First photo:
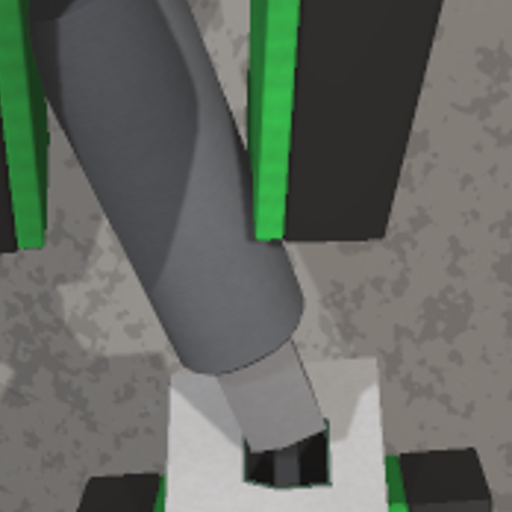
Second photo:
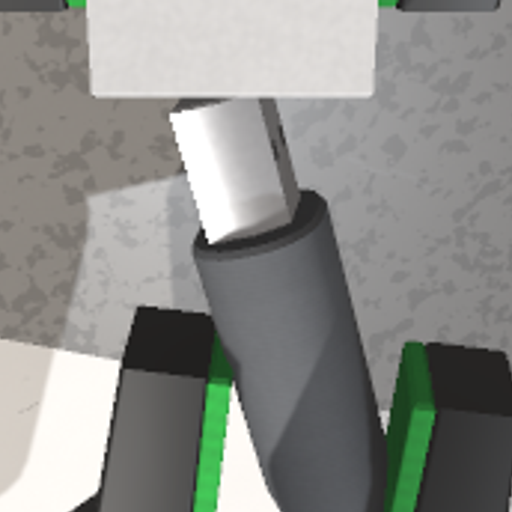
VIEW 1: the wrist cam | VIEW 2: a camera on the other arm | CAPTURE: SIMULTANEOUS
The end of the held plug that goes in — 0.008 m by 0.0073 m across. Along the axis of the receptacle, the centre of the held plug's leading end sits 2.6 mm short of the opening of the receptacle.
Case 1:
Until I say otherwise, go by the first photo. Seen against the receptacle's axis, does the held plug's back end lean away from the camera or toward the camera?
away

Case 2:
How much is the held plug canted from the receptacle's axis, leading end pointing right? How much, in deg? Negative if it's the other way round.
15.9

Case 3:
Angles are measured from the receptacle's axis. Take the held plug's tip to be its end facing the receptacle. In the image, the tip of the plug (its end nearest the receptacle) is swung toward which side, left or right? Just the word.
right

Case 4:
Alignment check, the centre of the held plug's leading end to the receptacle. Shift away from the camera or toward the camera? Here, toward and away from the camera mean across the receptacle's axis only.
toward

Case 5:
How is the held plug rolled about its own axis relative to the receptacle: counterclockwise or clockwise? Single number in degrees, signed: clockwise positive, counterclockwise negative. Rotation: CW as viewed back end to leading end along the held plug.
-11.3
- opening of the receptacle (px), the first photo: (286, 455)
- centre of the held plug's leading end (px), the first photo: (282, 420)
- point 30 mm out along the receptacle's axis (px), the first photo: (267, 172)
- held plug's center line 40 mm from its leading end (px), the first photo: (106, 28)
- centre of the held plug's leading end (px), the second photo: (219, 86)
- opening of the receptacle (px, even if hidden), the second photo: (217, 59)
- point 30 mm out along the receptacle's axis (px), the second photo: (219, 391)
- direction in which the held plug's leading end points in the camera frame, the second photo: [-0.27, -0.77, -0.57]
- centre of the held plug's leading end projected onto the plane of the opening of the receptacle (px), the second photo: (219, 53)
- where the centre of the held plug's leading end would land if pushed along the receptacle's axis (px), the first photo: (284, 440)

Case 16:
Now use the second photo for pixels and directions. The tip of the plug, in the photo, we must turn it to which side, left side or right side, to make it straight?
right
